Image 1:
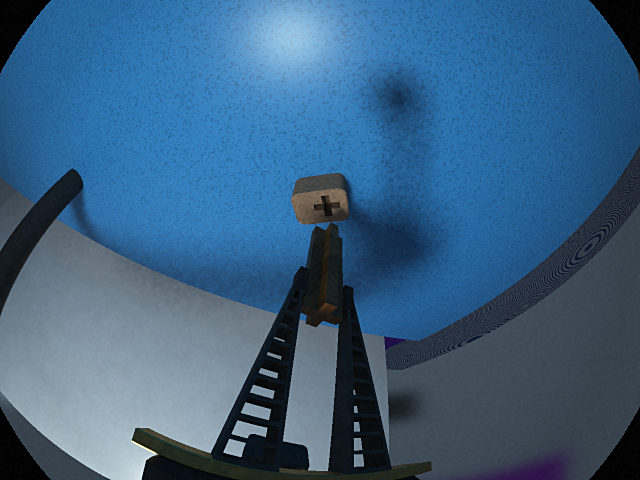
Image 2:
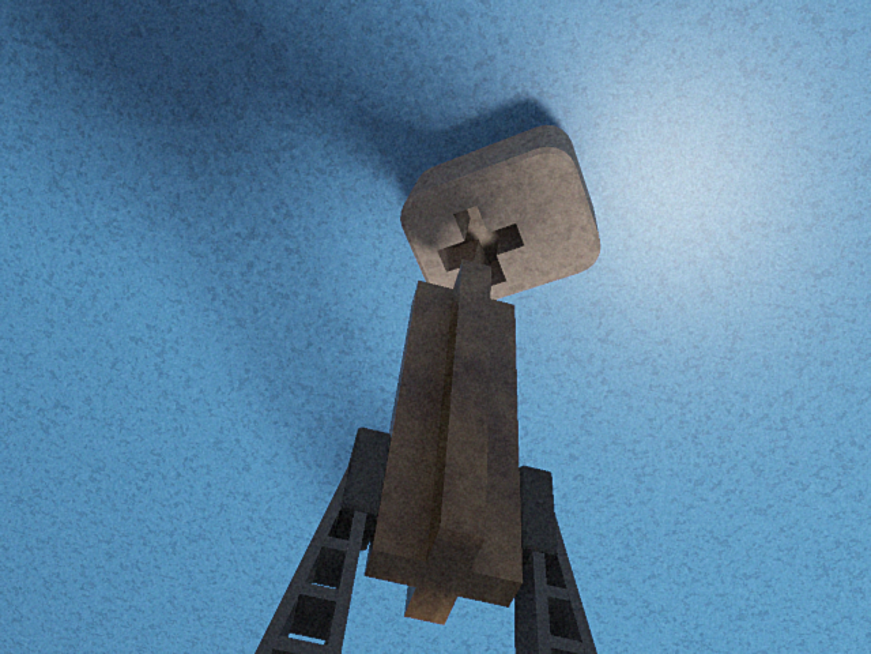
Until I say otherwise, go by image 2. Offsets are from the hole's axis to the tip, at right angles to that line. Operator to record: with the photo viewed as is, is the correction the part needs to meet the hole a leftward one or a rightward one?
Rightward
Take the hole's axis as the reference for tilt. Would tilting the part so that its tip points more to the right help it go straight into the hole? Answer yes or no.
yes
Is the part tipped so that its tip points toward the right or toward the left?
Its tip points toward the left.
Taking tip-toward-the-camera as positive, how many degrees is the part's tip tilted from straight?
9 degrees
